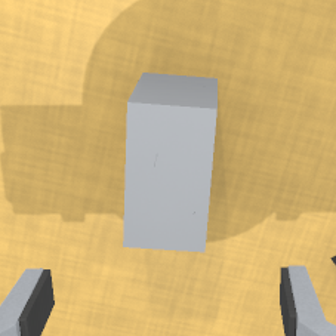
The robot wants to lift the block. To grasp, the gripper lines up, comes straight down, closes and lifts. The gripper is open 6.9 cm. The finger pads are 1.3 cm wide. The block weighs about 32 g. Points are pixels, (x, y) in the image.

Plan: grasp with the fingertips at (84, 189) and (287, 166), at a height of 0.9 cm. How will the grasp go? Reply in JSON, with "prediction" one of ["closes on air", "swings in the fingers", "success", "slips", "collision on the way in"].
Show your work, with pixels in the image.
Way in: clear.
The fingers overlap it by 2.1 cm from their tips.
Width at the pads: 2.6 cm
Once gripped, the pads press on it about 5° from head-on.
Weight: about 32 g
Center of mass: (172, 158), 1.0 cm horizontally from the middle of where it's gripped
The pads can hold that.
Answer: {"prediction": "success"}
